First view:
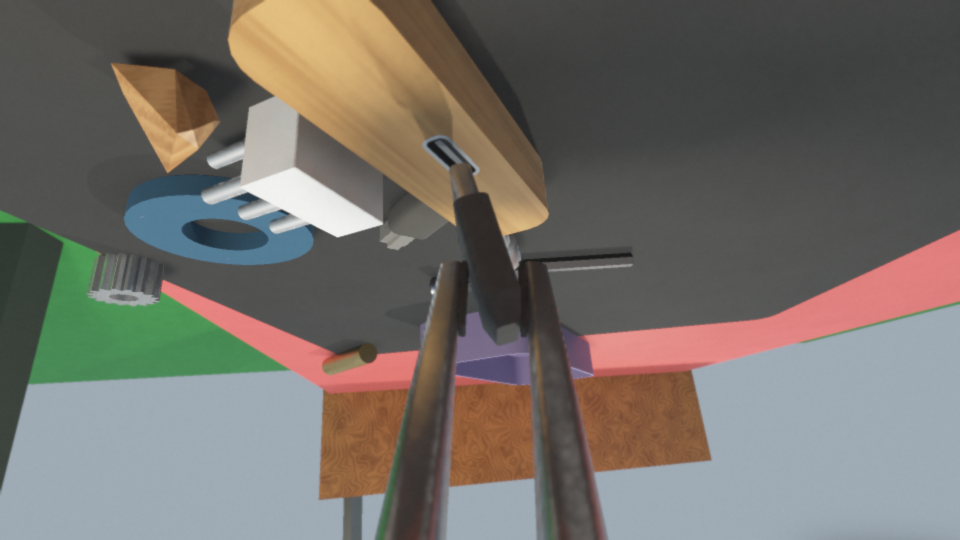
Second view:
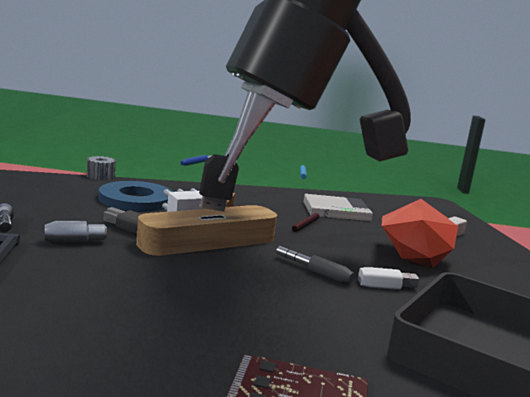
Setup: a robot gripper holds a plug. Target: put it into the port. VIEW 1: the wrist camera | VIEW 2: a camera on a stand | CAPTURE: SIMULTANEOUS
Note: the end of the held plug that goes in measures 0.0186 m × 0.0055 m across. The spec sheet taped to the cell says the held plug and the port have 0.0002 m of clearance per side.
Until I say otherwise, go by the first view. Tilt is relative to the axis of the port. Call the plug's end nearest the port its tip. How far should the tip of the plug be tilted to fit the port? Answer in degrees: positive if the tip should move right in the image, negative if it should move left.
+11°
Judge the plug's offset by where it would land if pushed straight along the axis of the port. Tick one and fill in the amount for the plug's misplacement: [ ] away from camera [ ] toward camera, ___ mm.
Away from camera, 0.8 mm
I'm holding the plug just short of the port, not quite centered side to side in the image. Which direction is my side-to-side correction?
Leftward.
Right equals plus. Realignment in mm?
-1.8 mm
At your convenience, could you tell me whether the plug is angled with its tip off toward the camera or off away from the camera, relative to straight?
Away
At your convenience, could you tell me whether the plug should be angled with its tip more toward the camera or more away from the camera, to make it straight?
Toward
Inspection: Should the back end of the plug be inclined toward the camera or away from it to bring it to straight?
The back end should be inclined 5° away from the camera.
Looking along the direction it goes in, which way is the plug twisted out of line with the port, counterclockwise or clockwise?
It's twisted 26° clockwise out of line.
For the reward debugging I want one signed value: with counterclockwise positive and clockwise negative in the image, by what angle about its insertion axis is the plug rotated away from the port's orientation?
-26°
